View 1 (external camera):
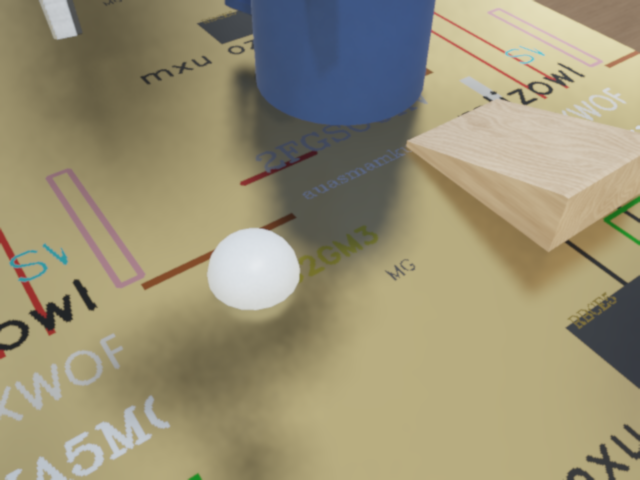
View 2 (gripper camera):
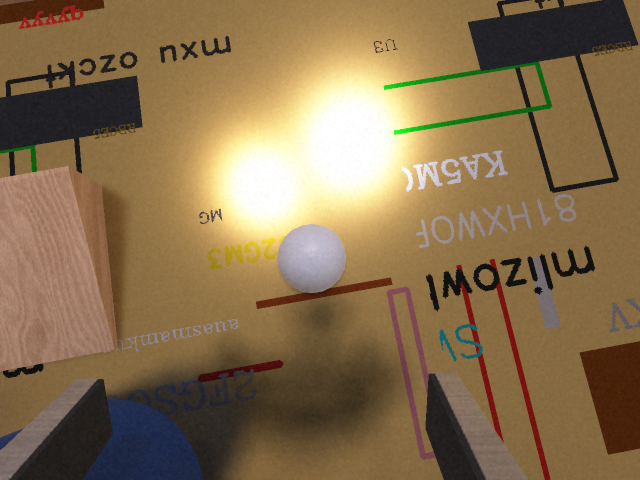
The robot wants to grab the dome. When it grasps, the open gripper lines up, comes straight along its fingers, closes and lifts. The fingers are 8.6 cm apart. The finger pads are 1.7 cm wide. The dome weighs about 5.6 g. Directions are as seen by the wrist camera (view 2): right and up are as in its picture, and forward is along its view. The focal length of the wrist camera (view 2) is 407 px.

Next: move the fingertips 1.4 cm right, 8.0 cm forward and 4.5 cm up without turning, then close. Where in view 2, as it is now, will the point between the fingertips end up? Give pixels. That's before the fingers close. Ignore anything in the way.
[320, 238]

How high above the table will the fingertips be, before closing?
0.6 cm

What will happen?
It's held firmly, and lifts cleanly.

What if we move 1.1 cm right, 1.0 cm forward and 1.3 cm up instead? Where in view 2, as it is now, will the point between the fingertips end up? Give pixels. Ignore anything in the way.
[307, 346]

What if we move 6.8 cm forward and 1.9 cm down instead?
[287, 384]

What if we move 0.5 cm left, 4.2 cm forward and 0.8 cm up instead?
[268, 335]

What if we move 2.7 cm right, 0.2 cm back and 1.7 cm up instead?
[367, 342]

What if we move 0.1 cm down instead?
[268, 408]

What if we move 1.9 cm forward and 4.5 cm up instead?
[275, 236]

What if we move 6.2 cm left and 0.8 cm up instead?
[40, 373]

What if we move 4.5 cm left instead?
[101, 403]
